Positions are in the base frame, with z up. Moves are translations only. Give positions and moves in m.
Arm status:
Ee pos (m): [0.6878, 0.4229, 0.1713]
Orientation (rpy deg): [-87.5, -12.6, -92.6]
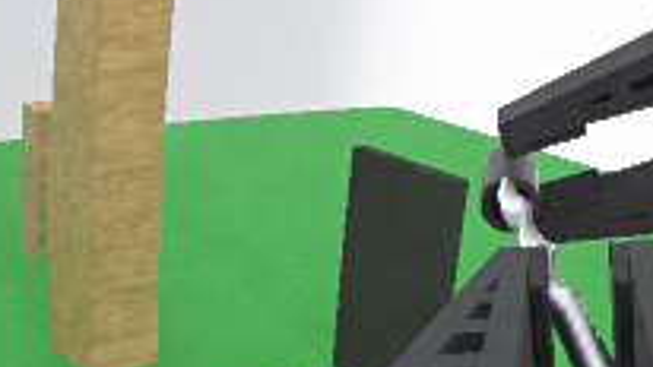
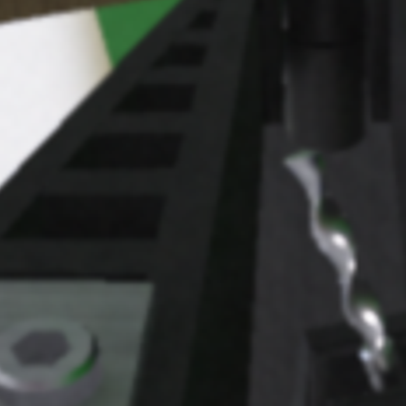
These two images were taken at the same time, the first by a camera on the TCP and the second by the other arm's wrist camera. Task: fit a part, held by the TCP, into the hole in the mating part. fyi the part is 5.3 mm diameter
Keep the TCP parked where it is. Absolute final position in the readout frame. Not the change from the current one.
[0.6878, 0.4229, 0.1713]

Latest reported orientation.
[-87.5, -12.6, -92.6]
